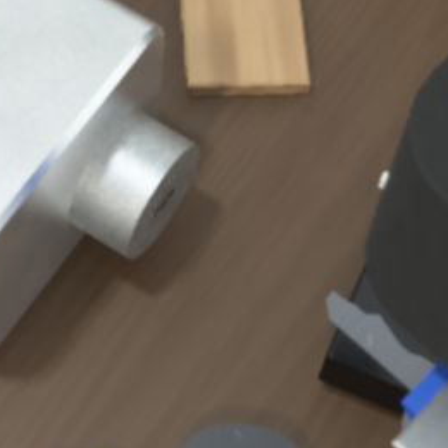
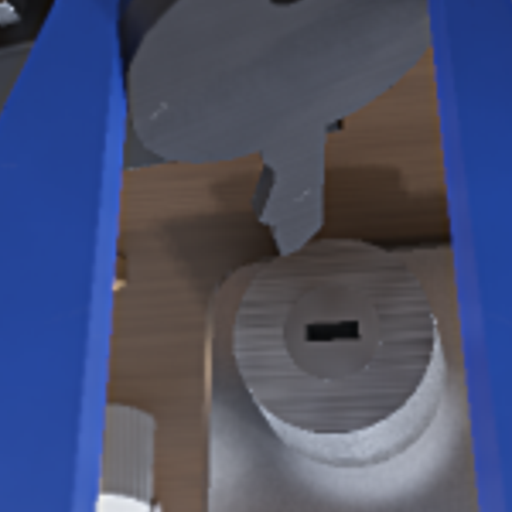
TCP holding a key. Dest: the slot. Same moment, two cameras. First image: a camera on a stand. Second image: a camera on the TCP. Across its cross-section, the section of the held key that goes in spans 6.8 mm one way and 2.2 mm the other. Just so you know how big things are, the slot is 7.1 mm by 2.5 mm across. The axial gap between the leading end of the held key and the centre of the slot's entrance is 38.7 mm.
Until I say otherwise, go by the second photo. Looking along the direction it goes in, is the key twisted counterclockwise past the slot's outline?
Yes.
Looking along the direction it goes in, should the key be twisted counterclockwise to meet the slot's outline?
No.
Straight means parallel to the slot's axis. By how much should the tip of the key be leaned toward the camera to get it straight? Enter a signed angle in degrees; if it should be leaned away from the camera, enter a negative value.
4°
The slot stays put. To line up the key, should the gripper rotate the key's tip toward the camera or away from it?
Rotate the tip 4° toward the camera.
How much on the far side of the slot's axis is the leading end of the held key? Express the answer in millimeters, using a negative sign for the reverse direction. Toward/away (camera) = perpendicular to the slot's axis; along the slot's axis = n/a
-6
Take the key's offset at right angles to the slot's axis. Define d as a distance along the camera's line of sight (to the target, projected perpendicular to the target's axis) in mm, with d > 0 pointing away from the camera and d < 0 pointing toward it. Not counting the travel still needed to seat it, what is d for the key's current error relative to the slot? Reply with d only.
-6
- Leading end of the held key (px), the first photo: (330, 295)
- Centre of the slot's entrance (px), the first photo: (164, 202)
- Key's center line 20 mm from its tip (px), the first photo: (409, 364)
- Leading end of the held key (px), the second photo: (286, 243)
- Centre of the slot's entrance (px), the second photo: (331, 331)
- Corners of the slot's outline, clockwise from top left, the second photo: (304, 324), (358, 320), (359, 339), (305, 342)
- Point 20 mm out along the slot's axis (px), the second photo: (303, 267)
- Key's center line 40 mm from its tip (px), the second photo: (284, 19)
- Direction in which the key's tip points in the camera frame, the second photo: [0.08, 0.61, 0.79]
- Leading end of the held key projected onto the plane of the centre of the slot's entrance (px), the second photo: (345, 375)
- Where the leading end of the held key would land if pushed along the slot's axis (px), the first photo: (161, 194)
